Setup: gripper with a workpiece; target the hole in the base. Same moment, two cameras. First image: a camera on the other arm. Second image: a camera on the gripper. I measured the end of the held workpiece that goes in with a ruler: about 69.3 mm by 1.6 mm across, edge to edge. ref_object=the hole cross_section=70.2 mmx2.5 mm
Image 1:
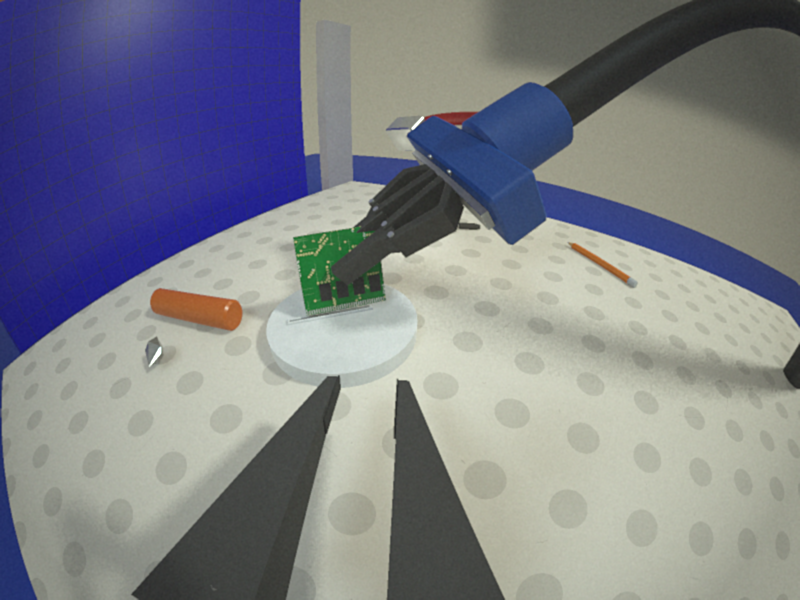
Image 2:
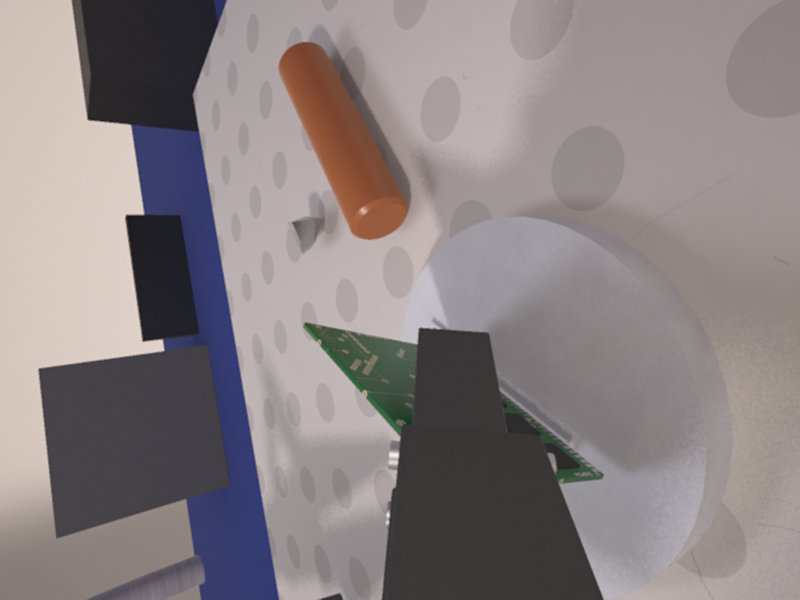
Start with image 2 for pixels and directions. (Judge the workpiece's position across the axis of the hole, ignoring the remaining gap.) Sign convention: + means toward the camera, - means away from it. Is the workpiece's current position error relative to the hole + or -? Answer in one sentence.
The error is +.

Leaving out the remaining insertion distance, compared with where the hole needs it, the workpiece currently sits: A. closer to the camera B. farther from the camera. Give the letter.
A

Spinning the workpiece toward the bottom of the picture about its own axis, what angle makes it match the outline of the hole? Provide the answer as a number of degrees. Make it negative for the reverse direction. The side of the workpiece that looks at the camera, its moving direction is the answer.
1

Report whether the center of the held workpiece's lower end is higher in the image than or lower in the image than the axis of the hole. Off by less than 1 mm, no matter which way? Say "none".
Lower

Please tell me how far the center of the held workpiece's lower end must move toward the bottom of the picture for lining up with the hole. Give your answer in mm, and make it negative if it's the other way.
-11

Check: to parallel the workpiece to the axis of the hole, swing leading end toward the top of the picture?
Yes

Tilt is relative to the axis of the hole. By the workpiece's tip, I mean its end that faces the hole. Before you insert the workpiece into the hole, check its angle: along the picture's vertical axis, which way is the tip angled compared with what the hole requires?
Down

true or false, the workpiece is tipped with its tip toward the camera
false

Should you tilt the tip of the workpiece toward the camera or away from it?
toward
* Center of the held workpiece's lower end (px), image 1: [346, 307]
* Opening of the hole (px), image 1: [329, 313]
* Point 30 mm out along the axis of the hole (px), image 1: [325, 282]
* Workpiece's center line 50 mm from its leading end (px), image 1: [338, 249]
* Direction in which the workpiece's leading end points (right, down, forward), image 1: [0.10, 0.95, 0.30]
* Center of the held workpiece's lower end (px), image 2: [514, 405]
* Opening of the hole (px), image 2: [491, 377]
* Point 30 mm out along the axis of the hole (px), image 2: [425, 394]
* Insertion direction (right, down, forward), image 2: [0.81, -0.09, 0.58]
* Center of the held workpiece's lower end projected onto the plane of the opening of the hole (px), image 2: [520, 403]
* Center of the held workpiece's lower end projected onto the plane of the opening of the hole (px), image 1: [347, 310]

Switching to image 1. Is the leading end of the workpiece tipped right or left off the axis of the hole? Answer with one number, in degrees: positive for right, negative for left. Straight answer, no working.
2
